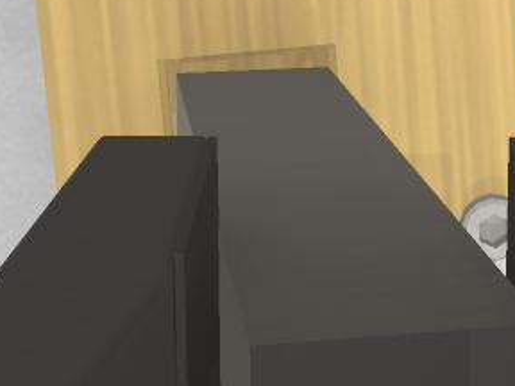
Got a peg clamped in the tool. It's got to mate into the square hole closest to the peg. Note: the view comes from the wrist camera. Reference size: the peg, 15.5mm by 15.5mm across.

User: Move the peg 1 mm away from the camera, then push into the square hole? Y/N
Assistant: No. Tilt the peg's tail end 6 degrees left and 4 degrees away from the camera, pivoting on its tip. Twist it 4 degrees counterclockwise, as seen from its tail end. Then make that move, and guide it straight in.
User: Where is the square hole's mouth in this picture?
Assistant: (254, 137)
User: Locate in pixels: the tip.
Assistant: (254, 144)
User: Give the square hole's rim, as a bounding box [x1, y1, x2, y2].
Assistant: [165, 51, 341, 223]
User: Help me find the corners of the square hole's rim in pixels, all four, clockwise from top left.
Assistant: (165, 66), (328, 51), (341, 207), (180, 223)
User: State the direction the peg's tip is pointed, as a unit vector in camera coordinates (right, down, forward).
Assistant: [-0.17, -0.07, 0.98]
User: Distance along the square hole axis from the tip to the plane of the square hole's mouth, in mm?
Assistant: 5 mm
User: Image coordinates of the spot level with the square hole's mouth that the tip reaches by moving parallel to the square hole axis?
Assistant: (253, 131)
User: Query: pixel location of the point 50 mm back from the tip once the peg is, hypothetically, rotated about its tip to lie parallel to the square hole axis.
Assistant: (257, 364)
